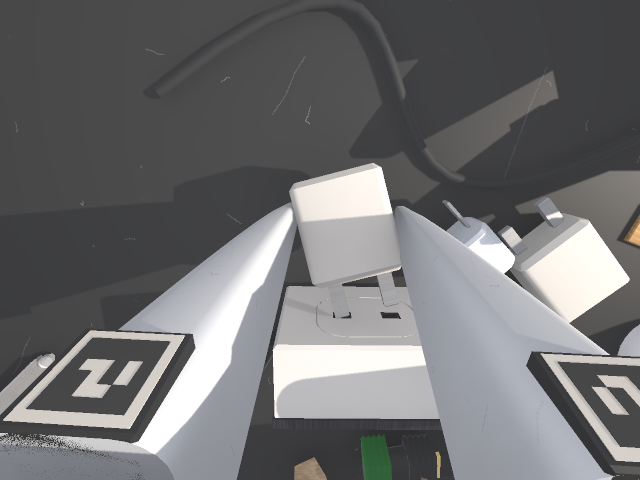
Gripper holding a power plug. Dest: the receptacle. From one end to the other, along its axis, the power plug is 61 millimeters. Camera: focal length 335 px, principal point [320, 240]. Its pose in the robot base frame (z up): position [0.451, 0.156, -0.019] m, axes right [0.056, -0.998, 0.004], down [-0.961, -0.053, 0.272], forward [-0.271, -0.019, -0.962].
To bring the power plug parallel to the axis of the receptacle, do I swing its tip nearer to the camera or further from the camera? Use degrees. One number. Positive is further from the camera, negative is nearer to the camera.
12
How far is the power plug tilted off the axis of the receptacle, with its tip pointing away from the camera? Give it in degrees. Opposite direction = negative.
-12
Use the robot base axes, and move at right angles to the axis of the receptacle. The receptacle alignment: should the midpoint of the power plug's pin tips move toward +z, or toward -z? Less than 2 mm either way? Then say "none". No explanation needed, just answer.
-z
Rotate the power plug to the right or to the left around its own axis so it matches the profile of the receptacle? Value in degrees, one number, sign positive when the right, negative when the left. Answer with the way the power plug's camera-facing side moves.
1
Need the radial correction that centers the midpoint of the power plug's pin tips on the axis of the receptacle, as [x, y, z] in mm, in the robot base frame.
[0.0, -0.4, -3.4]
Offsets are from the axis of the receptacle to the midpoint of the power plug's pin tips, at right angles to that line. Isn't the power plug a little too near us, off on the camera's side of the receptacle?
Yes
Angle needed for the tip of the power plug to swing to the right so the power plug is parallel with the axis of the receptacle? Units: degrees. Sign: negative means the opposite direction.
-17
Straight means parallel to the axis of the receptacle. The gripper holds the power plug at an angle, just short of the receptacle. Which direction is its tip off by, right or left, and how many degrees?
Right, 17 degrees
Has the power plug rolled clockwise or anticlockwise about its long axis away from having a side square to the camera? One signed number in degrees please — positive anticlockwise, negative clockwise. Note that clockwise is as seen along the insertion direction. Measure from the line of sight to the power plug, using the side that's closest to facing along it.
2
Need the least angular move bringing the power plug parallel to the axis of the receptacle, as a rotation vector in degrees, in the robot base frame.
[1, -14, -15]
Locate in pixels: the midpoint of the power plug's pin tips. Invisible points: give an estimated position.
[366, 310]
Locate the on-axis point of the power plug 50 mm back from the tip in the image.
[339, 200]
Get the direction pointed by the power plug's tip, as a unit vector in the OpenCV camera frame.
[0.24, 0.97, 0.03]
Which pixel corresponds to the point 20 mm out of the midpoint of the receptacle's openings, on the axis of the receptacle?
[368, 274]
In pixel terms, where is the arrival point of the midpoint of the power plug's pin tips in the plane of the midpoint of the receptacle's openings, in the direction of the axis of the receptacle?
[366, 318]
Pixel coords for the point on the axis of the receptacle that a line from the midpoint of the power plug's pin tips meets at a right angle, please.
[366, 307]
